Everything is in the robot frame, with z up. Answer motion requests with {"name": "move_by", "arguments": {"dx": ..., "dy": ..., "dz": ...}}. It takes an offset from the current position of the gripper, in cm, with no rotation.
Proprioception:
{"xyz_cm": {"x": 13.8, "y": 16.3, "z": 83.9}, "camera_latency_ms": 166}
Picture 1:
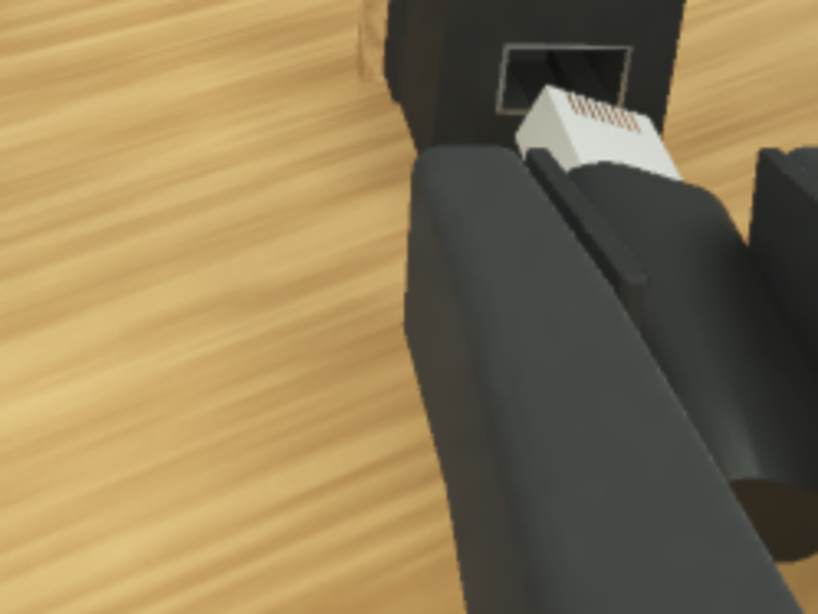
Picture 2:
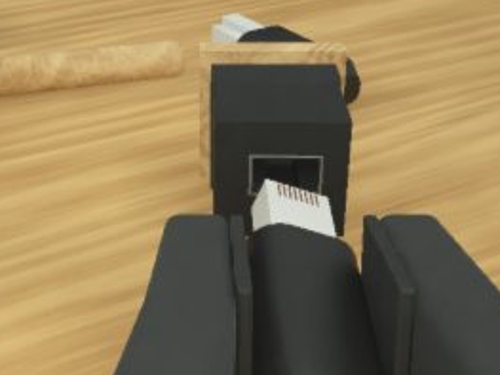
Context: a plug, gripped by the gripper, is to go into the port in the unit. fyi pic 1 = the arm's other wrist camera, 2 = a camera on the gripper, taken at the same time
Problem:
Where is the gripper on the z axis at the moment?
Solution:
83.9
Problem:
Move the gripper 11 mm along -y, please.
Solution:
{"name": "move_by", "arguments": {"dx": 0.0, "dy": -1.1, "dz": 0.0}}
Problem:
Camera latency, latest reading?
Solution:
166 ms
